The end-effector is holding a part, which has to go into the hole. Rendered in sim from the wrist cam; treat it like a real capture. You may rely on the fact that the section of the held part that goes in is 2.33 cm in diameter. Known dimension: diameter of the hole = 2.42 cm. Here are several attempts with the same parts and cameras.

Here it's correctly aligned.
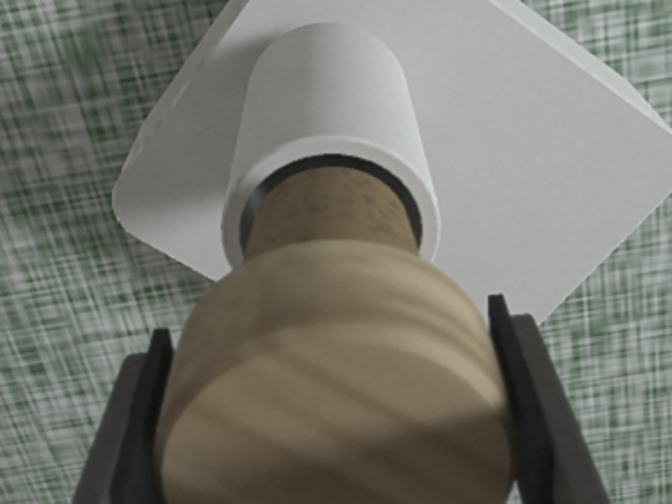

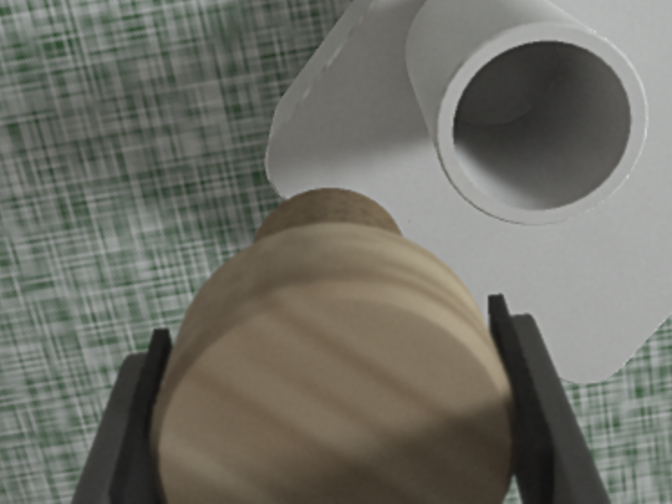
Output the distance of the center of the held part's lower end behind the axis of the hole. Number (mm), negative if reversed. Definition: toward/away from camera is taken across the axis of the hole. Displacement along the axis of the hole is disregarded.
6.9
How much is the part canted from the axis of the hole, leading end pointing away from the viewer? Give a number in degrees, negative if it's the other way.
1
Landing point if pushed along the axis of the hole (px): (329, 241)

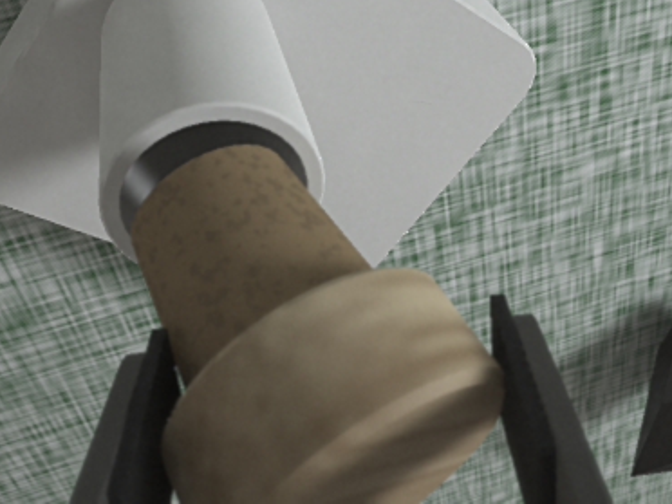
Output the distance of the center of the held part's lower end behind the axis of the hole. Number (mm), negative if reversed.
-2.5
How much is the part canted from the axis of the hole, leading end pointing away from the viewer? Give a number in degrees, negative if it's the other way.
-13
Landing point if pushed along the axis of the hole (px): (208, 184)

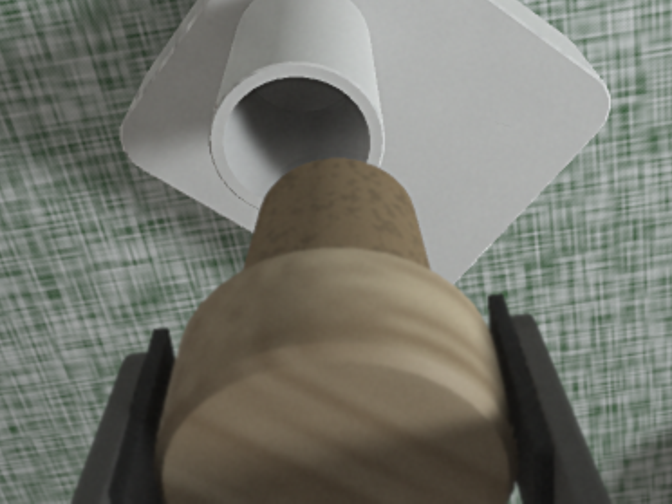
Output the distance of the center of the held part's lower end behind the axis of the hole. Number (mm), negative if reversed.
-3.5
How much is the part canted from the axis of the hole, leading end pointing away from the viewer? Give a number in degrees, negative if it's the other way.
-3
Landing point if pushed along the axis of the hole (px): (334, 125)

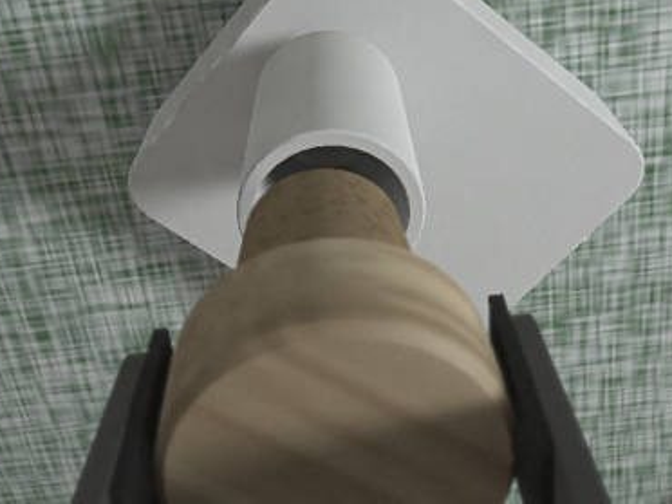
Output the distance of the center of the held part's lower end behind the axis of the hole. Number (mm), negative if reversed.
-6.8
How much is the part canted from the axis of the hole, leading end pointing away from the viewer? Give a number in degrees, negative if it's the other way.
1
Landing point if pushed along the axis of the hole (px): (322, 176)

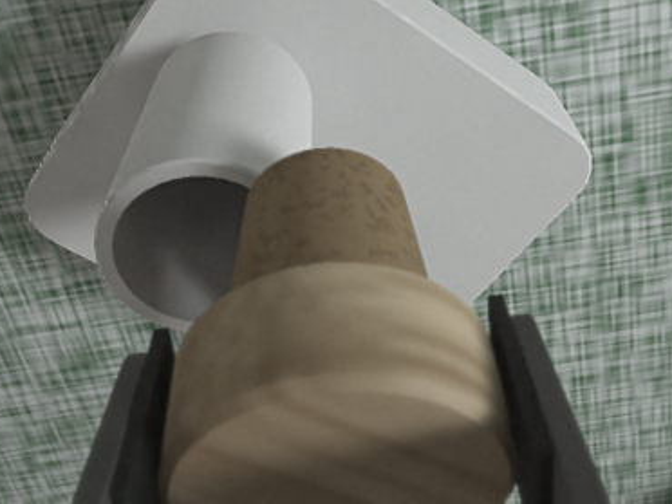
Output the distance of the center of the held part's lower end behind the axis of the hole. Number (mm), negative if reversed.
-9.4
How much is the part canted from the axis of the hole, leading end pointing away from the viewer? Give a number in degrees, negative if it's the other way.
-8
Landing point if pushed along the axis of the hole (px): (325, 203)

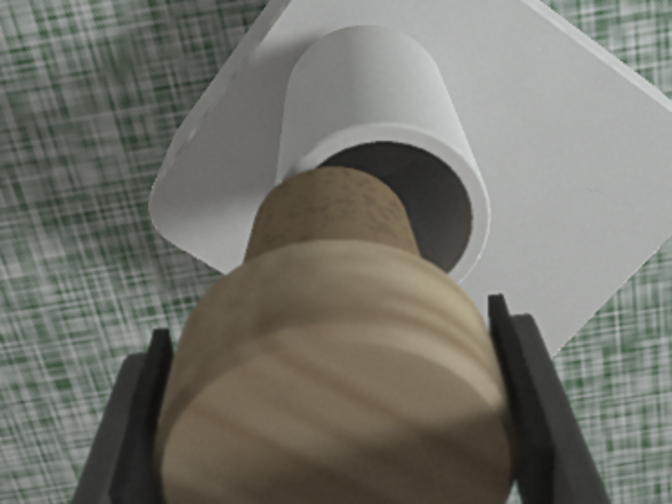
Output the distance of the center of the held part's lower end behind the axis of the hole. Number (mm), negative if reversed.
0.7
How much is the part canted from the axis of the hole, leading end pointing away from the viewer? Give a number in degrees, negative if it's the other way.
-3
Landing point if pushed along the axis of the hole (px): (331, 232)

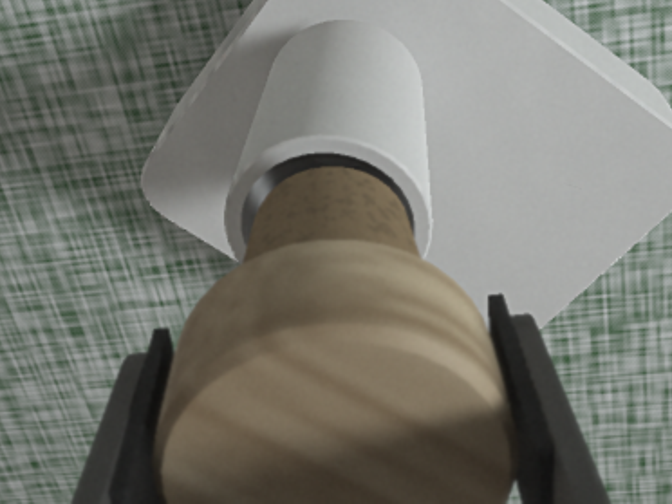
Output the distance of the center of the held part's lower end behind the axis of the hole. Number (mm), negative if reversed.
-2.6
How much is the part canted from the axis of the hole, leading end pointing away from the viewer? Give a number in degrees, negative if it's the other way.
2
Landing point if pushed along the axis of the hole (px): (333, 213)
